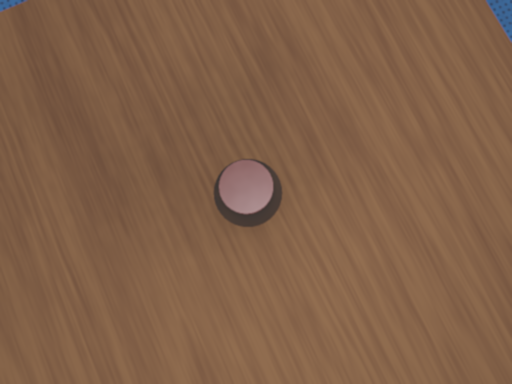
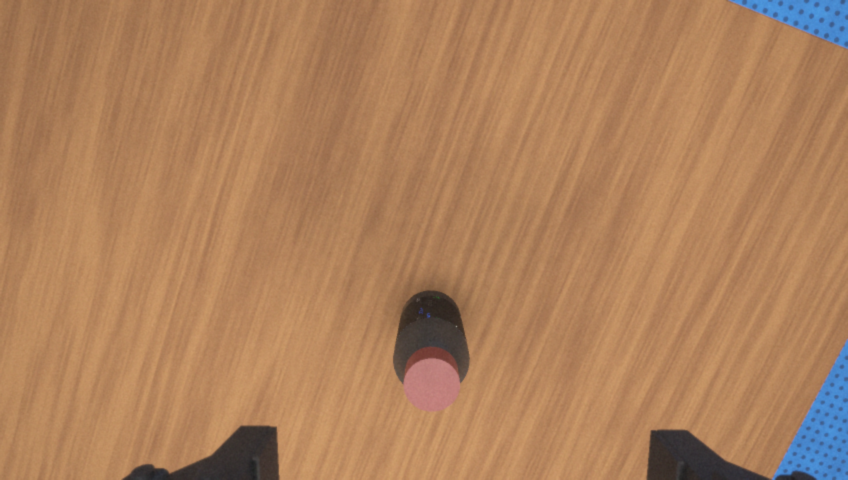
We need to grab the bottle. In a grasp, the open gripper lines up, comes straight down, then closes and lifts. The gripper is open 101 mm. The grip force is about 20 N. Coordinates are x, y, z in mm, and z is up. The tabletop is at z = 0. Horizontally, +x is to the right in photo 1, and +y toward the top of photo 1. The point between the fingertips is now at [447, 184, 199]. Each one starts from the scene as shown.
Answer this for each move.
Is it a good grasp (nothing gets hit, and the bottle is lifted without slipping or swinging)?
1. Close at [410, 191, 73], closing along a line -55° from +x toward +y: No.
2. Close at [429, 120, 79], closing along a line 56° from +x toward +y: No.
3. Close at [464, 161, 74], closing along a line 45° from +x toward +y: Yes.
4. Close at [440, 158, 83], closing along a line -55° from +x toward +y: No.
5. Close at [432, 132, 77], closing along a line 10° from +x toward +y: No.
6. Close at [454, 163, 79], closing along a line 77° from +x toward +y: Yes.
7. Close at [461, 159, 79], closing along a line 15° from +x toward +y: Yes.
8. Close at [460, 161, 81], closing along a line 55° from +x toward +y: Yes.
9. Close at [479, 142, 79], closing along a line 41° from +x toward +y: No.
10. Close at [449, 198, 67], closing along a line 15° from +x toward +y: No.
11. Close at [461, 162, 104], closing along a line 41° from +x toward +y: No.
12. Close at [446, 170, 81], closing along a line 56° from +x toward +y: No.
